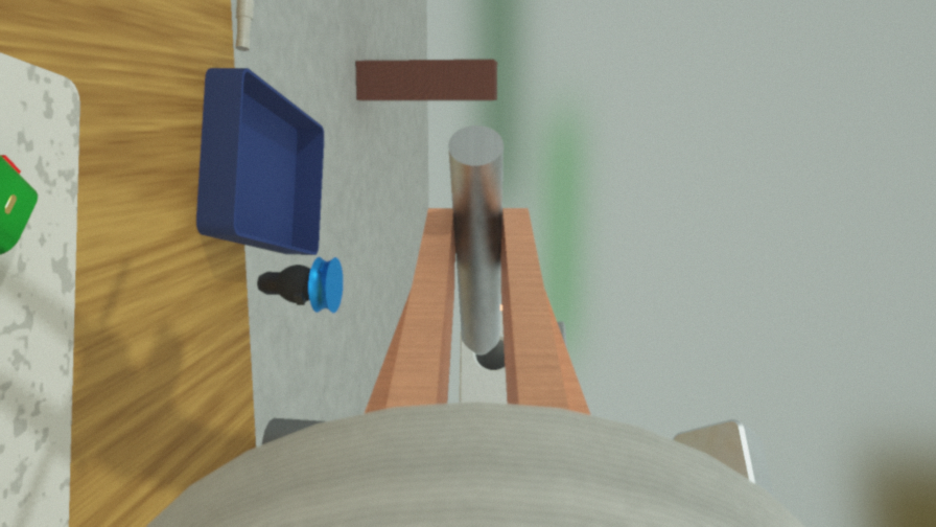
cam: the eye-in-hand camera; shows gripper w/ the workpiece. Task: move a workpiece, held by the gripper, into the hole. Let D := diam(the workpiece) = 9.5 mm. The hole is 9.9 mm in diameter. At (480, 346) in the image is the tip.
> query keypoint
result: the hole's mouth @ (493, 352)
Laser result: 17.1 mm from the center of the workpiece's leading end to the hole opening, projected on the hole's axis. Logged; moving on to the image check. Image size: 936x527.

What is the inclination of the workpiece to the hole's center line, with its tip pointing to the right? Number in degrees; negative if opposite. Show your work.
Tip at (480, 346)
50 mm back along its center line: (477, 223)
If it were straight, that would be at (482, 225)
The difference has a component of 4.7 px to the left
At about 5.11 px/mm, that's 4.7 / 5.11 = 0.9 mm
Its back end leans asin(0.9 / 50) = 1° that way, so its tip points to the right
Final answer: 1

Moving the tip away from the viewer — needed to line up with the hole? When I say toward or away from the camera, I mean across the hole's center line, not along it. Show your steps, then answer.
Tip at (480, 346), hole at (493, 352)
Gap along the axis ≈ 17.1 mm
Pushed straight in, it lands at (480, 376)
Its miss has a component of 23.6 px toward the viewer
Scale that way ≈ 3.32 px/mm
Offset = 23.6 / 3.32 = 7.1 mm
Final answer: Yes

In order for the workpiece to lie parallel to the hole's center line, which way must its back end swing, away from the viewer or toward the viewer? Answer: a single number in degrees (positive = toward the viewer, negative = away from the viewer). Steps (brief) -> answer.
If it were straight, the workpiece would be seen about 28° from end-on
It's seen about 28° from end-on
Its back end leans 28 - 28 = 0°
Final answer: 0

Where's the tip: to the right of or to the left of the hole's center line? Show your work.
Tip at (480, 346), hole at (493, 352)
Gap along the axis ≈ 17.1 mm
Pushed straight in, it lands at (480, 376)
Its miss has a component of 12.1 px to the left
Scale that way ≈ 3.68 px/mm
Offset = 12.1 / 3.68 = 3.3 mm
Final answer: Left

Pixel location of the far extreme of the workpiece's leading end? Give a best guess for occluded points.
(481, 337)

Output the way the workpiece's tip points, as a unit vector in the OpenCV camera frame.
[0.03, 0.57, 0.82]

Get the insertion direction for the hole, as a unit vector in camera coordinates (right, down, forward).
[0.01, 0.56, 0.83]

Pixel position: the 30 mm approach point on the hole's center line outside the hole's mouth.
(495, 295)
